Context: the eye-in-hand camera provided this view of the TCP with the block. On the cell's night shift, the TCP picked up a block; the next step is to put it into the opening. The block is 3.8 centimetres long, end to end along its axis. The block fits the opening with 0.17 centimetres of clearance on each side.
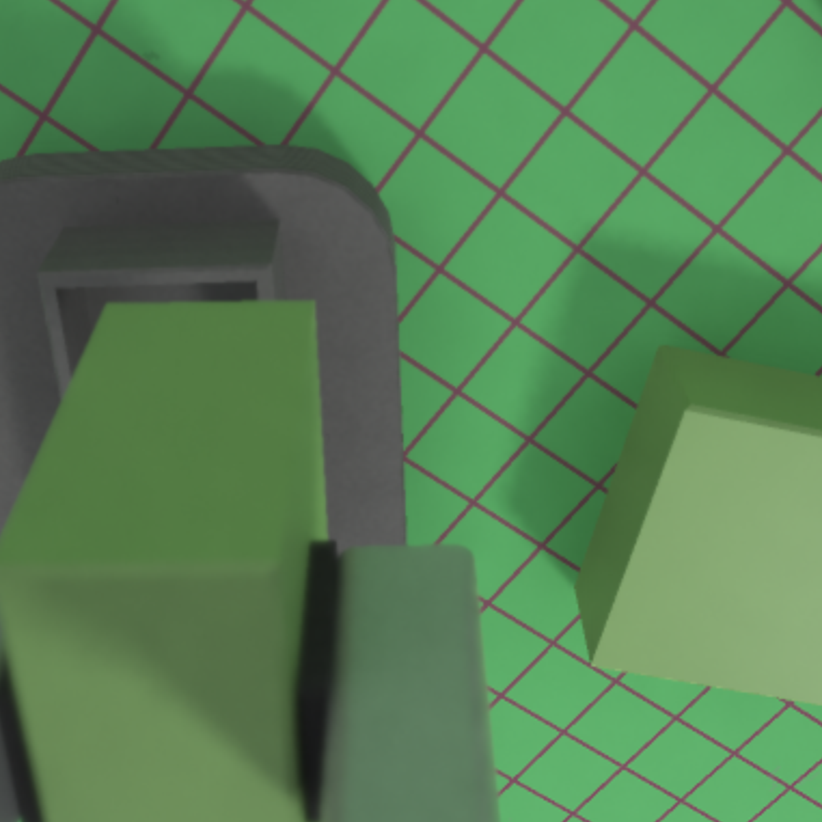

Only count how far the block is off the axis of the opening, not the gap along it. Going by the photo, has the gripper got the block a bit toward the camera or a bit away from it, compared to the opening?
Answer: A bit toward the camera, 12 mm.
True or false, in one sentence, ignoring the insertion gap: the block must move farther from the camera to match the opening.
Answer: True, it must move farther from the camera.
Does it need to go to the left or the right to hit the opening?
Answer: left
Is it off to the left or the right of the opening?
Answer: right
